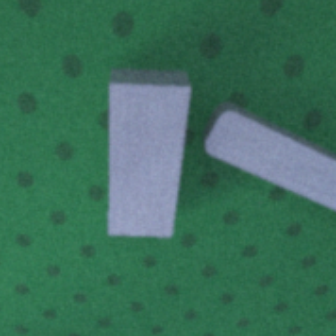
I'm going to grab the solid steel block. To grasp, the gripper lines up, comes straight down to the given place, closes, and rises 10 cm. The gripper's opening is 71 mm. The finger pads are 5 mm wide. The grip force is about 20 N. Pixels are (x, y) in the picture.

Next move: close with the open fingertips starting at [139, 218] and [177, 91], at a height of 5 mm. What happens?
A finger hits the solid steel block on the way in.
